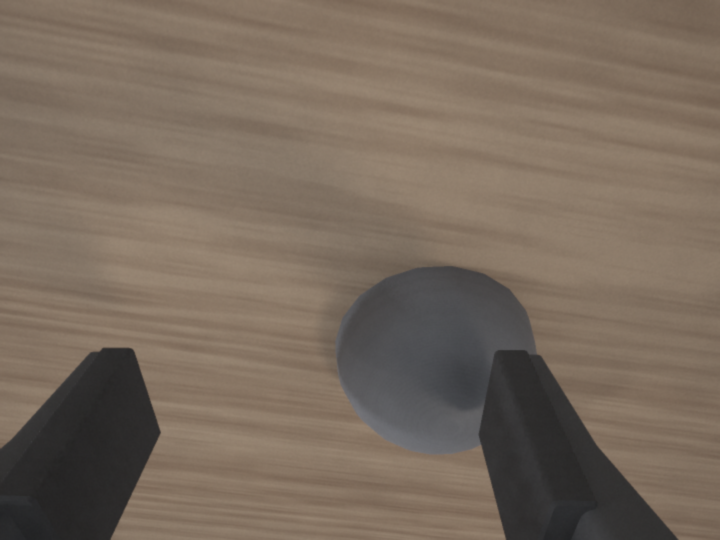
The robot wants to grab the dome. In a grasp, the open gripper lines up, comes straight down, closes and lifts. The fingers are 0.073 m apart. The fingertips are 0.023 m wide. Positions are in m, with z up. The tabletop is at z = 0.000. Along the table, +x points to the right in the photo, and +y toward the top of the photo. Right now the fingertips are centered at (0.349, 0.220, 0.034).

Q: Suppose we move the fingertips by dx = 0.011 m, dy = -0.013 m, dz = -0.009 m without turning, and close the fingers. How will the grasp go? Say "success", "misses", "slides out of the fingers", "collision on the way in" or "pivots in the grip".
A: slides out of the fingers
